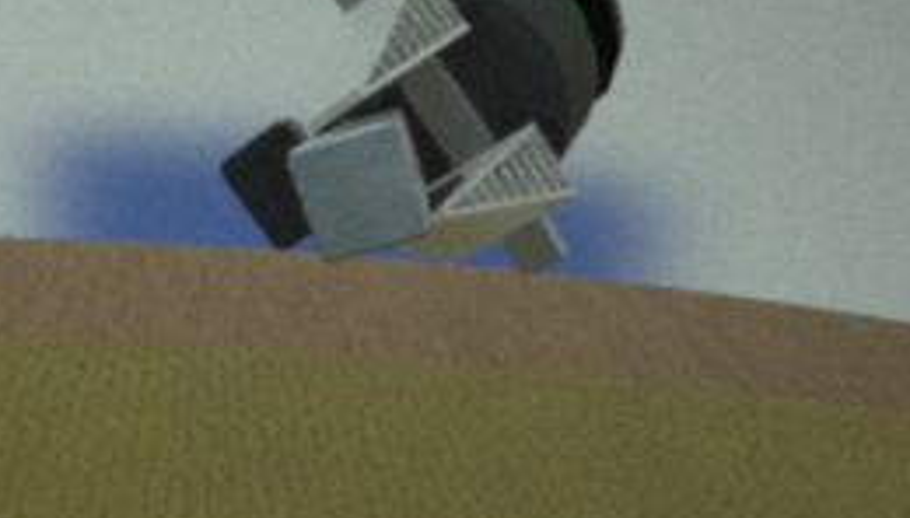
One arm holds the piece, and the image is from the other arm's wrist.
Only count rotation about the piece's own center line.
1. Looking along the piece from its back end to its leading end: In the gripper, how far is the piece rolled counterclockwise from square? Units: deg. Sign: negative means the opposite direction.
17

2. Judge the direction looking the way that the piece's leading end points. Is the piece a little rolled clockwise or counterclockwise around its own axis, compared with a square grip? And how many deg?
17 degrees counterclockwise

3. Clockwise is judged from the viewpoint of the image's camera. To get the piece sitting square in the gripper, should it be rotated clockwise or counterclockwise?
counterclockwise
